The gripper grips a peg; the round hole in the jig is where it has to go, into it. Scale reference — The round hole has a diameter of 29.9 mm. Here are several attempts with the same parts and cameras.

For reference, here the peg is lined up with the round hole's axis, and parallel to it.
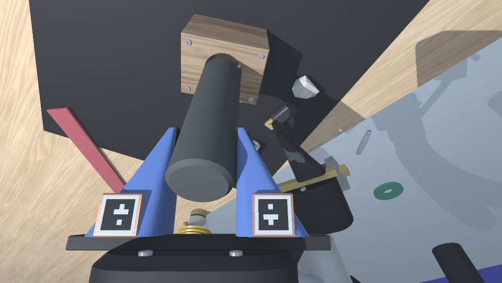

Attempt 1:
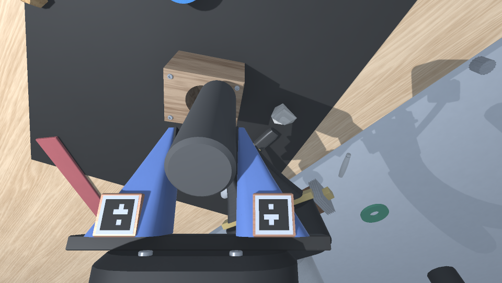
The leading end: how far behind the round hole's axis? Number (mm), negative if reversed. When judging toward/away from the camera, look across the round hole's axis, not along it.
-12
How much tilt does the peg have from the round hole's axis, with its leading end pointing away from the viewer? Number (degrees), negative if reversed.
9
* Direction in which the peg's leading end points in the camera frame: [-0.06, -0.44, 0.90]

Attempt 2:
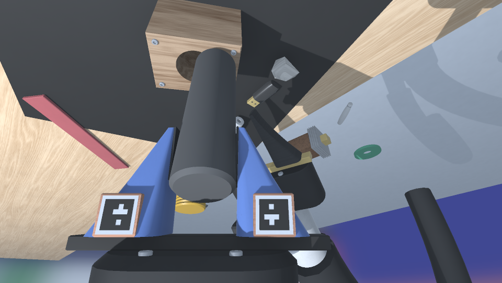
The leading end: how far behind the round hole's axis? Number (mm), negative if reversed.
-8
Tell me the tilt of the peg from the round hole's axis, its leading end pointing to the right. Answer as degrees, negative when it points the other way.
2
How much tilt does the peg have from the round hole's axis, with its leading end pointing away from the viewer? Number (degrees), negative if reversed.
7
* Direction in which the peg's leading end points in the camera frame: [-0.05, -0.74, 0.67]

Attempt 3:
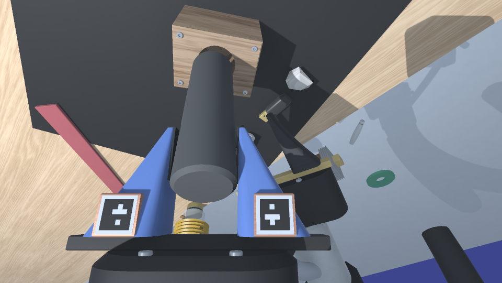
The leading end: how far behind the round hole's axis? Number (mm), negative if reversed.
0
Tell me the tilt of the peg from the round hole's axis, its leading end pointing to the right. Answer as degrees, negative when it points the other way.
-3
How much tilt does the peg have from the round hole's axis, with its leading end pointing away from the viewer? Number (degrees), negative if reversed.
-2
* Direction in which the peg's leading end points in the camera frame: [-0.08, -0.72, 0.69]

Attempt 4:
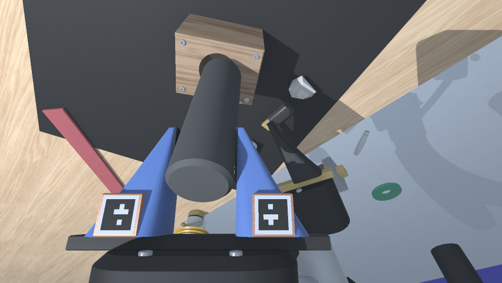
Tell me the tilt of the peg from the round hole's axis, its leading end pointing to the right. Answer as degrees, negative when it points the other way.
0
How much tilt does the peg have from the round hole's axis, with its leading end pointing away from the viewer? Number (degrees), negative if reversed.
0
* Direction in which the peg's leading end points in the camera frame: [0.00, -0.66, 0.75]
